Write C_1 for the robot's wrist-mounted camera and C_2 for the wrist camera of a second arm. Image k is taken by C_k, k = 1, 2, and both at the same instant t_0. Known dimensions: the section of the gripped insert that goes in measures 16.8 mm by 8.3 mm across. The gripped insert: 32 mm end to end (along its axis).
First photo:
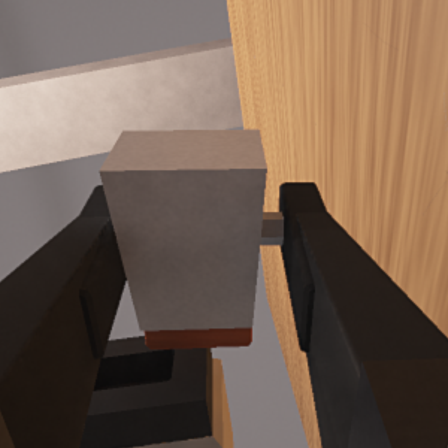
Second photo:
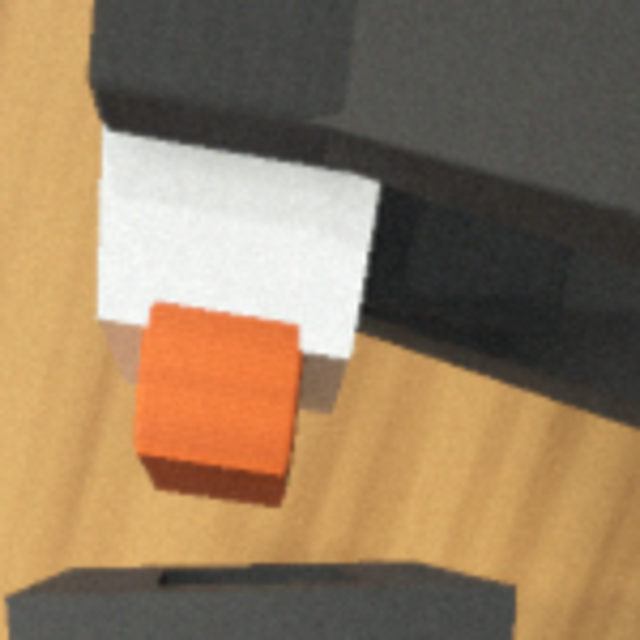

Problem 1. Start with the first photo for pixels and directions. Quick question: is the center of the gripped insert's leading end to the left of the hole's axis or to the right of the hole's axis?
Right
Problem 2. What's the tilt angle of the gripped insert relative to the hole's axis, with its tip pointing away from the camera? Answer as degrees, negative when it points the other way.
10
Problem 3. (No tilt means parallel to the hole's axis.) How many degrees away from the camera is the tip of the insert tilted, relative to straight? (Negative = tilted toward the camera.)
10°
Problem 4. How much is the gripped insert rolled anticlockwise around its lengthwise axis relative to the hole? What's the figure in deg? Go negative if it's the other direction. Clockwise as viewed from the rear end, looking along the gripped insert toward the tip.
-2
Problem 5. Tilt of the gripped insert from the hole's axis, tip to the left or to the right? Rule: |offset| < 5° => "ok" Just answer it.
ok
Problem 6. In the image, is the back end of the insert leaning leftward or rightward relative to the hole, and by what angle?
Rightward, 3°
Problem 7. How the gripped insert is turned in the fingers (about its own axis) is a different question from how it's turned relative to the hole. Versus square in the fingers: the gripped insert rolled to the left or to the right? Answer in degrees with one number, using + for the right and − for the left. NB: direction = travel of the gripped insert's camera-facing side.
0
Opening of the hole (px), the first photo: (120, 370)
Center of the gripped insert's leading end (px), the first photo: (200, 331)
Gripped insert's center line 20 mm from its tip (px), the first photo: (193, 225)
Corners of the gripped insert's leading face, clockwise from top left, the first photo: (155, 317), (247, 315), (249, 346), (149, 349)
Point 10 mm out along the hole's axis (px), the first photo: (107, 318)
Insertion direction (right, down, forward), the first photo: [0.10, 0.92, 0.39]
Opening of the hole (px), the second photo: (252, 575)
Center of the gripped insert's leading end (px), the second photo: (215, 483)
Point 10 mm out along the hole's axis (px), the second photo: (244, 351)
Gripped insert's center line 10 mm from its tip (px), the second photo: (235, 295)
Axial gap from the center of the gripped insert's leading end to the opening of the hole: 4.5 mm
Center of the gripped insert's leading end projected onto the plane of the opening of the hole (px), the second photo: (218, 565)
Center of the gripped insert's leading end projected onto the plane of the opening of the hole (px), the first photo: (204, 354)
